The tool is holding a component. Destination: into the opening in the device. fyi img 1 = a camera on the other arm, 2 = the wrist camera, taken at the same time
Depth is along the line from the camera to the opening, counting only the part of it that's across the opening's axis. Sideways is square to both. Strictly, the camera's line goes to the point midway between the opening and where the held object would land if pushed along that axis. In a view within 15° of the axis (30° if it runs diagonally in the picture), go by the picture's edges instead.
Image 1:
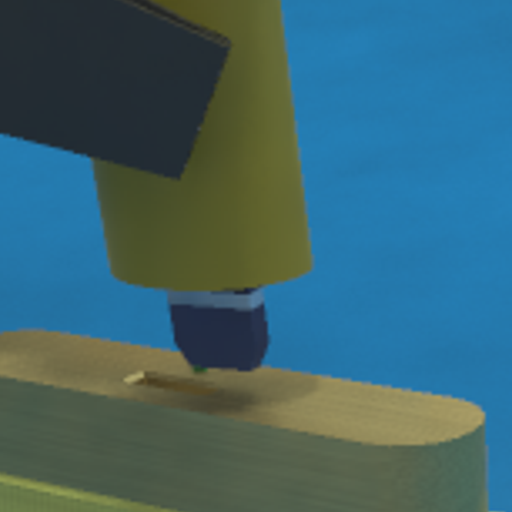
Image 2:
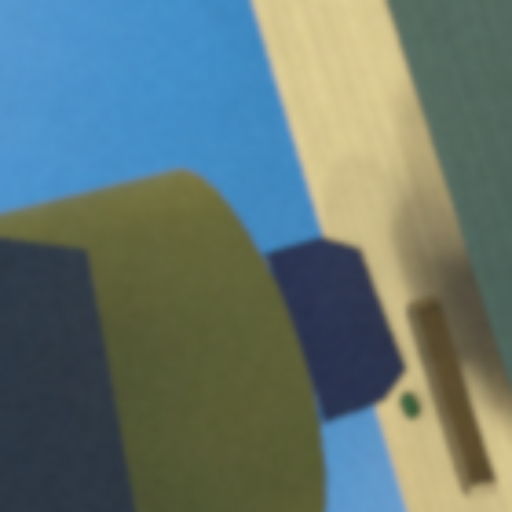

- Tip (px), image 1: (225,366)
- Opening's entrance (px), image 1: (173,382)
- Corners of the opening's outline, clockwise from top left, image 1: (125,380), (144,372), (222,385), (204,394)
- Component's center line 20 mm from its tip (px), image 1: (201,202)
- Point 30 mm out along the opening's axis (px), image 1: (146,136)
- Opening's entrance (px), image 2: (449,395)
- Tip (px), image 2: (376,311)
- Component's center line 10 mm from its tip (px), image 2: (259,349)
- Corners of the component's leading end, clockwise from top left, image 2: (345,256), (360,247), (408,369), (391,376)
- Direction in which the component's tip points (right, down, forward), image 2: [0.86, -0.13, 0.49]
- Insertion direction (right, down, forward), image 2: [0.88, -0.12, 0.45]
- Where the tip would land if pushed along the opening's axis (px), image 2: (405,304)
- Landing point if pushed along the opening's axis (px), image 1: (227,385)
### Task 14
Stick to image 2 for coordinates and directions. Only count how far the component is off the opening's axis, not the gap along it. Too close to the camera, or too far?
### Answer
Too far.
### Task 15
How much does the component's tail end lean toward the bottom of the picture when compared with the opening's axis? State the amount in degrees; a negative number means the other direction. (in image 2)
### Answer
+2.0
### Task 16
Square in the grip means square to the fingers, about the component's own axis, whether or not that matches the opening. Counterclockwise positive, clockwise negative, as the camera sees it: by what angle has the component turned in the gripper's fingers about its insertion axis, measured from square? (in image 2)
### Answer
-27.6°
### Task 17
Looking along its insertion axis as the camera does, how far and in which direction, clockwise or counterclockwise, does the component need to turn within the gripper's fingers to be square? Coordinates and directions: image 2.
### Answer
It needs to turn 27.6° counterclockwise in the fingers.
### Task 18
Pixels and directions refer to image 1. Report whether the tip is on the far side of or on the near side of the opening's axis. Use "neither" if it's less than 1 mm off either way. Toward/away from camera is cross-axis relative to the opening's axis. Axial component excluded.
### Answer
Near side
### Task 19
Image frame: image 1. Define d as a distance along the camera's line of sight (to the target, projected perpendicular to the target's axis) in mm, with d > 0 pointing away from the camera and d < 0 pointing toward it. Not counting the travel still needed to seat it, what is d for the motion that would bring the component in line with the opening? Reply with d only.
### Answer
3
